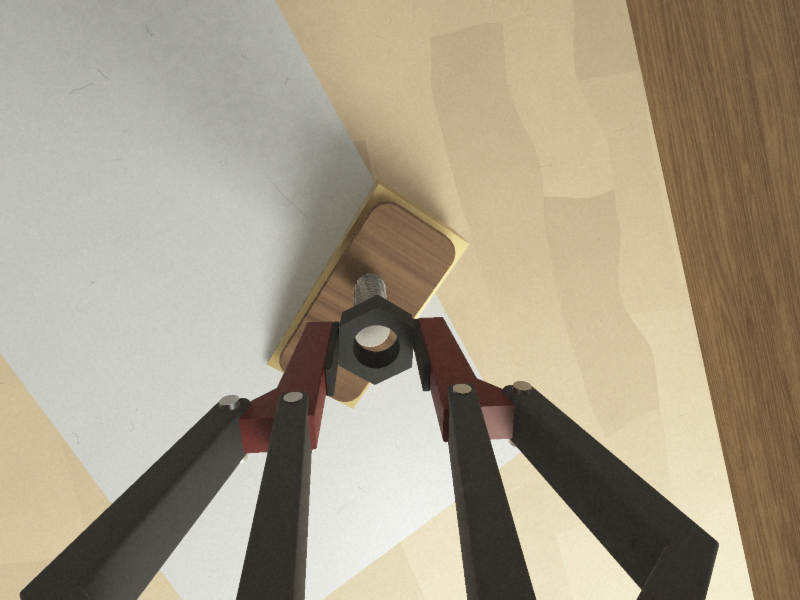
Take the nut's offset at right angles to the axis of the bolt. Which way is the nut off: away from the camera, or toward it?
toward
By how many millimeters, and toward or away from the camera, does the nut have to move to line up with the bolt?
4 mm away from the camera.
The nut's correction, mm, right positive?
-2 mm
